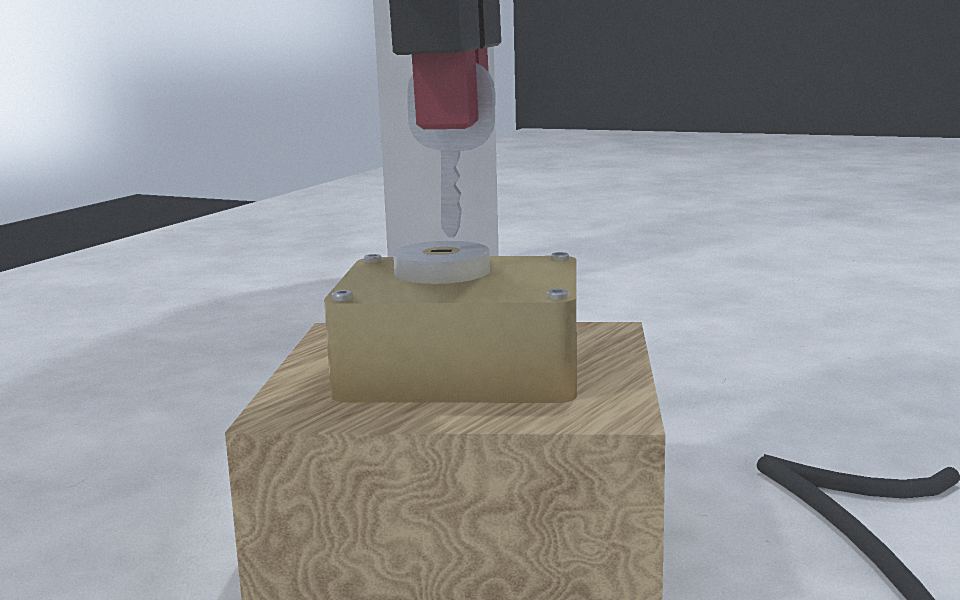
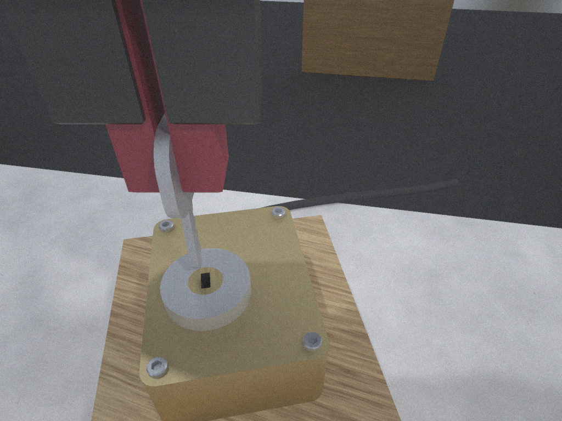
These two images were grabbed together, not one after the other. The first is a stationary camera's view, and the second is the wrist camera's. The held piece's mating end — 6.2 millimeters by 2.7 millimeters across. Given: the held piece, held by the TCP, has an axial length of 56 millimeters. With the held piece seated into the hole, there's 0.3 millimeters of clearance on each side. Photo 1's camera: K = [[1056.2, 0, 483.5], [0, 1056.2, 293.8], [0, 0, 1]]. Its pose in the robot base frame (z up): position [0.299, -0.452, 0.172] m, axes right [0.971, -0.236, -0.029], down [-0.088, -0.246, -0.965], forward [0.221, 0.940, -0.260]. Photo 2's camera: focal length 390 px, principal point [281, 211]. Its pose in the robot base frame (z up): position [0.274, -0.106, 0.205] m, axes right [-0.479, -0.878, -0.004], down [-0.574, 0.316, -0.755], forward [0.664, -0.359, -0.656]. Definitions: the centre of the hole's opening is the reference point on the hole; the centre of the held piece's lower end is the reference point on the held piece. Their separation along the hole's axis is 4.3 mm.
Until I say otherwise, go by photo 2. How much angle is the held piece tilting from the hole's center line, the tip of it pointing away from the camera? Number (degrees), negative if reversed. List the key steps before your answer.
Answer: If it were straight, the held piece would be seen about 42° from end-on
It's seen about 44° from end-on
Its tail end leans 44 - 42 = 2° further from the camera, so its tip points nearer to the camera
Final answer: -2

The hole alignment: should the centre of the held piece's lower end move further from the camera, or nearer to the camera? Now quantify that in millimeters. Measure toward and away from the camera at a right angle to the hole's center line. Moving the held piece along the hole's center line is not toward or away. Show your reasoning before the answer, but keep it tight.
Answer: Photo 2: tip at [197, 266], hole at [205, 280]
Photo 1: tip at [451, 236], hole at [441, 250]
Let g be the gap along the axis, d the offset away from photo 2's camera, and s the offset to the right in photo 2
s ≈ -1.6 mm
In photo 2 it looks 5.4 mm out along the axis: 0.65 g + 0.76 d + 0.01 s = 5.4
In photo 1 it looks 4.5 mm out along the axis: 0.98 g - 0.22 s = 4.5
Solving: g = 4.2 mm, d = 3.5 mm
Final answer: nearer, 3.5 mm

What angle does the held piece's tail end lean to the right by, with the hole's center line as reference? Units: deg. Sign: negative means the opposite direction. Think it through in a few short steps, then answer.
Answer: Tip at [197, 266]
30 mm back along its center line: [184, 196]
If it were straight, that would be at [182, 199]
The difference has a component of 2.1 px to the right
At about 3.46 px/mm, that's 2.1 / 3.46 = 0.6 mm
Its tail end leans asin(0.6 / 30) = 1° that way, so its tip points to the left
Final answer: 1

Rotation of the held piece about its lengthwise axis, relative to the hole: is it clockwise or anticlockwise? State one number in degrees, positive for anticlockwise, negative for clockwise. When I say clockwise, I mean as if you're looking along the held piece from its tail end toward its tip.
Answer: -10
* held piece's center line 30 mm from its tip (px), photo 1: [451, 143]
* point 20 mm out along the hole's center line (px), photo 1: [439, 189]
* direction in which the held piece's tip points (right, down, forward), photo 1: [0.00, 0.96, 0.28]
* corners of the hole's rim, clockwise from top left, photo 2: [200, 273], [209, 272], [210, 287], [201, 288]
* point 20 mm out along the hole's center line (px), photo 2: [197, 240]
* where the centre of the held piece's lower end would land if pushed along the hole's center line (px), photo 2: [199, 274]
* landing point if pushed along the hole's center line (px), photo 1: [452, 249]

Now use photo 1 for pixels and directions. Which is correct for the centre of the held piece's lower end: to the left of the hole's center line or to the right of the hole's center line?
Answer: right

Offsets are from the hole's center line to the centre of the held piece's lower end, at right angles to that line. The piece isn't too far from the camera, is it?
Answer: Yes, it is.
